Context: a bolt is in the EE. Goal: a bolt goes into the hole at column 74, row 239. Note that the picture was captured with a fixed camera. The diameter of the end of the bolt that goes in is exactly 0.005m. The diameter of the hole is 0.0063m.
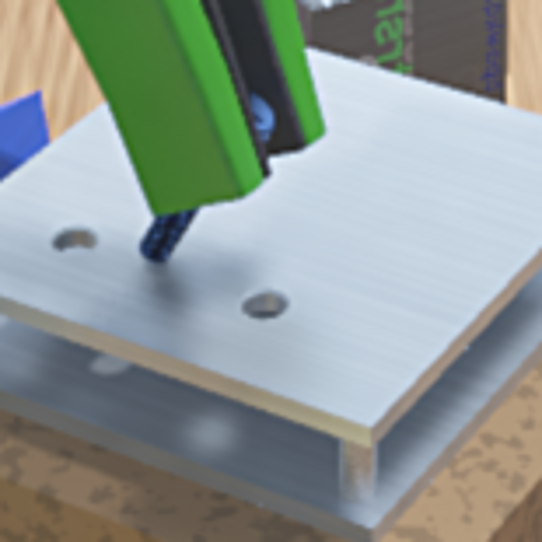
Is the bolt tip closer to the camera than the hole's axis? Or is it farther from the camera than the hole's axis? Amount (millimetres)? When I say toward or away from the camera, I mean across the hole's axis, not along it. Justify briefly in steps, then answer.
Lower end at (152, 253), hole at (74, 239)
Gap along the axis ≈ 1.2 mm
Pushed straight in, it lands at (152, 260)
Its miss has a component of 26.3 px closer to the camera
Scale that way ≈ 3.92 px/mm
Offset = 26.3 / 3.92 = 6.7 mm
Answer: Closer, 6.7 mm

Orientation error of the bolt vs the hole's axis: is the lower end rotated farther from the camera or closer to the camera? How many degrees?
Farther, 8°

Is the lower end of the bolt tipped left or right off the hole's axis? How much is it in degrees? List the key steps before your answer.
Lower end at (152, 253)
10 mm back along its center line: (184, 203)
If it were straight, that would be at (148, 193)
The difference has a component of 34.8 px right
At about 7.18 px/mm, that's 34.8 / 7.18 = 4.8 mm
Its back end leans asin(4.8 / 10) = 29° that way, so its lower end points left
Answer: Left, 29°
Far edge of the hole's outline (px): (74, 227)
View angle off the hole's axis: 56°
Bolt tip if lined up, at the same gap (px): (74, 232)
